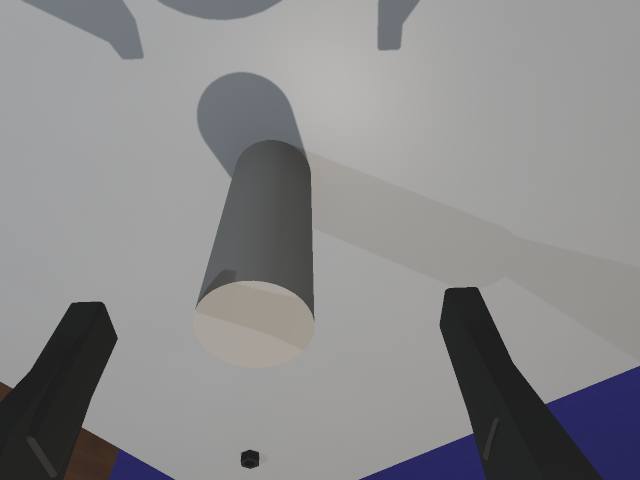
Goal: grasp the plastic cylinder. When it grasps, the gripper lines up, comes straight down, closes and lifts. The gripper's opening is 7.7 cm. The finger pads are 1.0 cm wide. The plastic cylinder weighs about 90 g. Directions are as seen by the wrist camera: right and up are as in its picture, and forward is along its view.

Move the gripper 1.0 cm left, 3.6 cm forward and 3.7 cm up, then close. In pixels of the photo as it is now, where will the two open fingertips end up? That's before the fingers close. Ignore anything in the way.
[131, 182] and [378, 173]

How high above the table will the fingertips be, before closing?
6.8 cm

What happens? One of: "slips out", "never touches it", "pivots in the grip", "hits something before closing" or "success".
never touches it

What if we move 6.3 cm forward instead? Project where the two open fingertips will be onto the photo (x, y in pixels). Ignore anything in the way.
[188, 290] and [396, 282]

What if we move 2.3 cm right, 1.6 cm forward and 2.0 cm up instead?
[223, 234] and [511, 223]

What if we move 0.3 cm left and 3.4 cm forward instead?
[150, 301] and [402, 291]

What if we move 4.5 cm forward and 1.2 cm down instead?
[172, 332] and [406, 323]
